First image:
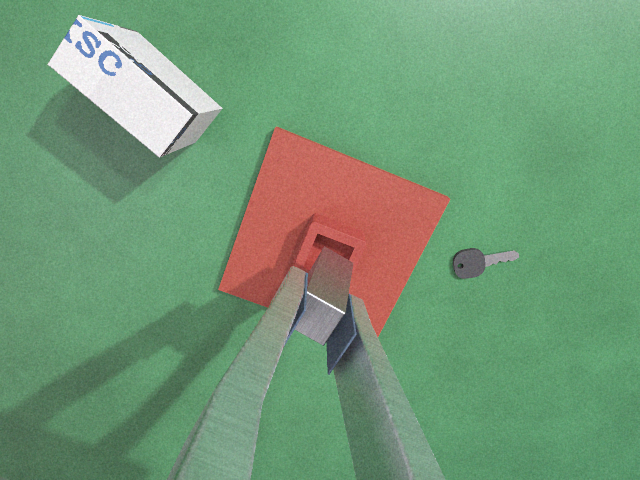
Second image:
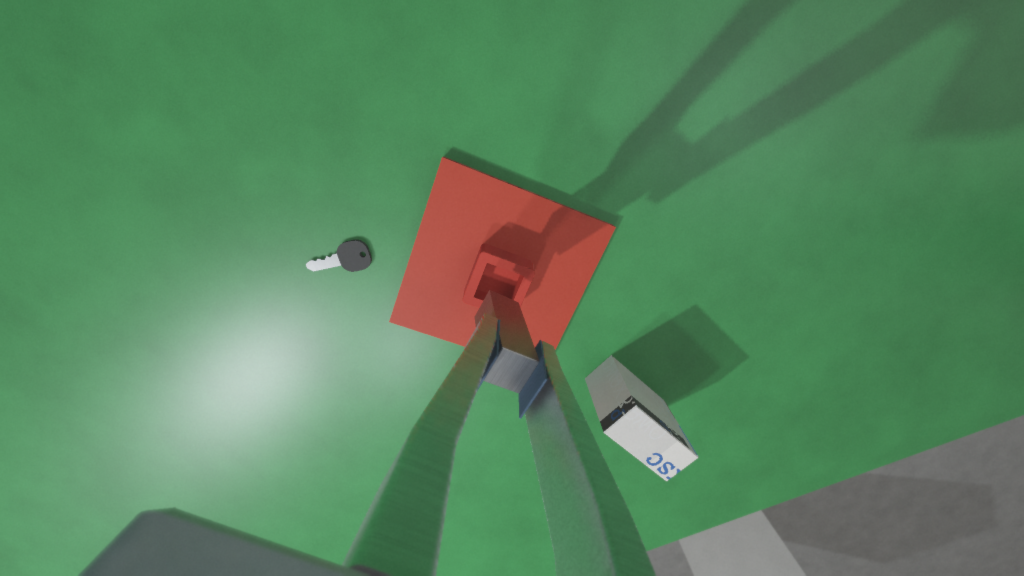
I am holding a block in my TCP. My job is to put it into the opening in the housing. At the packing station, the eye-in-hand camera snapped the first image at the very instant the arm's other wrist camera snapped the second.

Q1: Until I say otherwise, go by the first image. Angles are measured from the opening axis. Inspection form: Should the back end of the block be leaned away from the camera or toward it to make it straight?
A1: The back end should be leaned 3° away from the camera.

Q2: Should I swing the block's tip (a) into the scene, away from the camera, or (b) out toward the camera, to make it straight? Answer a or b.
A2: b

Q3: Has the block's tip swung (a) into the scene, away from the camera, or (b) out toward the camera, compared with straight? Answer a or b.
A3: a

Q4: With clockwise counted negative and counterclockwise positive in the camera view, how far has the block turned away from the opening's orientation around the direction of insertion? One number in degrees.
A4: -7°

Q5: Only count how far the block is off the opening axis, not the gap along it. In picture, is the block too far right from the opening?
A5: Yes

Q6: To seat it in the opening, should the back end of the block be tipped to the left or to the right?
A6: right

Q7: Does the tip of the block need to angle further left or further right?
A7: Further left

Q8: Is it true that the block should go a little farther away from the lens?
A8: Yes

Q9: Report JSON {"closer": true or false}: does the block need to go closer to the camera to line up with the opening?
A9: {"closer": false}

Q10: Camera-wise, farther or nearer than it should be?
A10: Nearer
